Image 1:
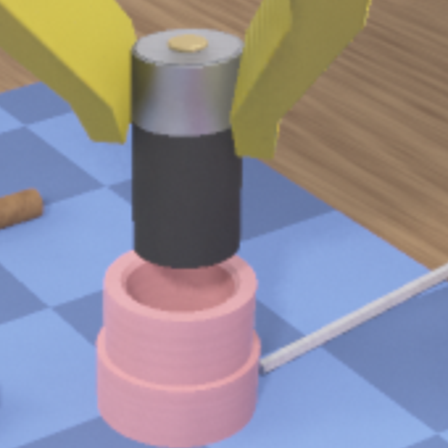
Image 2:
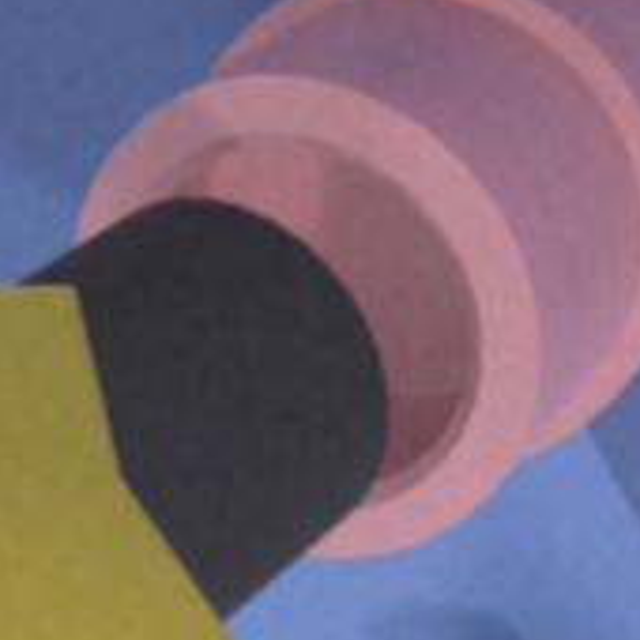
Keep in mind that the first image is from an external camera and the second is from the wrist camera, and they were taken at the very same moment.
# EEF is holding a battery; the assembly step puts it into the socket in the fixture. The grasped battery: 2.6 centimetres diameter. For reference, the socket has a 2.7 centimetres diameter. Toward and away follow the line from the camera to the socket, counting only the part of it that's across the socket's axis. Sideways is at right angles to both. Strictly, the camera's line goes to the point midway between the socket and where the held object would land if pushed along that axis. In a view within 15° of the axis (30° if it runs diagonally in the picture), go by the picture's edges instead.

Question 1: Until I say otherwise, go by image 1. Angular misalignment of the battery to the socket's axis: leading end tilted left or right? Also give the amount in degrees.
right, 1.6°
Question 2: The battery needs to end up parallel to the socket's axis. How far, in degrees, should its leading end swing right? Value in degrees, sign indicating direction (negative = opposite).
-1.6
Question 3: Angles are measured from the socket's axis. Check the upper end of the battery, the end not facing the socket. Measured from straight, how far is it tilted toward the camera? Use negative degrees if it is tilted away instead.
-4.8°
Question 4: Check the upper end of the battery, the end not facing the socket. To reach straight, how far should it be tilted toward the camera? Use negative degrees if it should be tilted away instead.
4.8°
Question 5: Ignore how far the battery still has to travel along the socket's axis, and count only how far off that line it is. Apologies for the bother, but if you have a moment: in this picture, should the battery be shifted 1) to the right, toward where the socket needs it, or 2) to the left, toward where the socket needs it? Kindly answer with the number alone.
2
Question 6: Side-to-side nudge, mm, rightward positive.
-1 mm
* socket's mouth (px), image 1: [180, 280]
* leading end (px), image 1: [186, 246]
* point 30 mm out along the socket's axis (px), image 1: [184, 171]
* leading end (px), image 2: [224, 376]
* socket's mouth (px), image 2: [285, 332]
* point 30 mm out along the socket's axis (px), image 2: [57, 521]
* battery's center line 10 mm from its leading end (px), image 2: [137, 439]
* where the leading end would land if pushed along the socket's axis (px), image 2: [293, 319]
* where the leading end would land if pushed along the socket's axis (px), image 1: [185, 281]
